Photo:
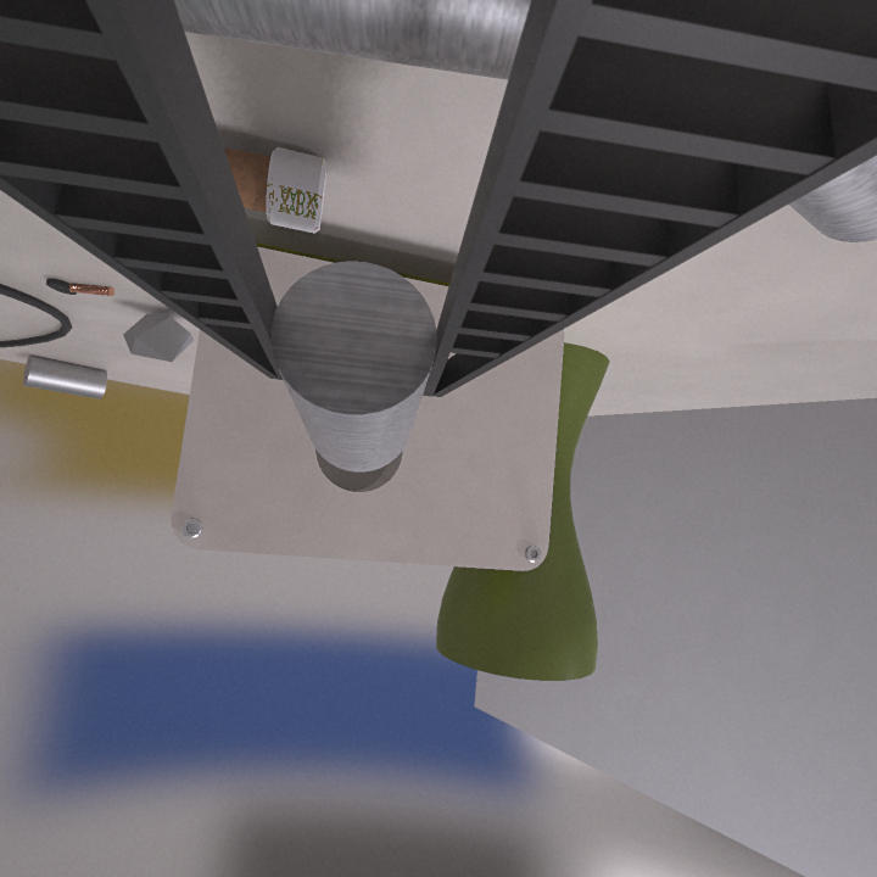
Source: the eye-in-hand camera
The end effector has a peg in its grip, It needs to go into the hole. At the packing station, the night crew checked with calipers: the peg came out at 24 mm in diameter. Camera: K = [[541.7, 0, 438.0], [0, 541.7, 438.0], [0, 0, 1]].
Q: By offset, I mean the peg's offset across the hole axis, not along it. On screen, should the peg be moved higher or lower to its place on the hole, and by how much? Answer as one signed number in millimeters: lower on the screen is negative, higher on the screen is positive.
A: -4.3 mm
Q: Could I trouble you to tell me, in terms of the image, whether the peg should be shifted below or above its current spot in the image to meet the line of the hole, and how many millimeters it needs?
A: Below, 4.3 mm
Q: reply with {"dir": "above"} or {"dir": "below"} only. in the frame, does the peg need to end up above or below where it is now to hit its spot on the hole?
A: {"dir": "below"}
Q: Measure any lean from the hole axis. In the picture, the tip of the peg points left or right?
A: right
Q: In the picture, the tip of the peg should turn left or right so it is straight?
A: left
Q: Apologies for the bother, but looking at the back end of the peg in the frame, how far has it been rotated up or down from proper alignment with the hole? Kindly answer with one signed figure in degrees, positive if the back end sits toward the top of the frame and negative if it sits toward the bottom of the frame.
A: +8°
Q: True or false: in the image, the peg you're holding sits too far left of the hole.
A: True
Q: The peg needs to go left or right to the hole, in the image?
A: Right
